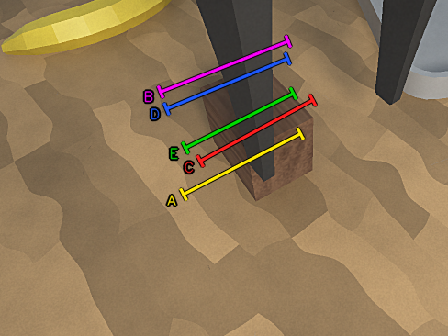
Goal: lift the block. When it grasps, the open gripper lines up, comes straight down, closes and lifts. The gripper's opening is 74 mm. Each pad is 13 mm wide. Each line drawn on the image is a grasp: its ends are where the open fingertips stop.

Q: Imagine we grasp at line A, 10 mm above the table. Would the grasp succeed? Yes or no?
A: Yes
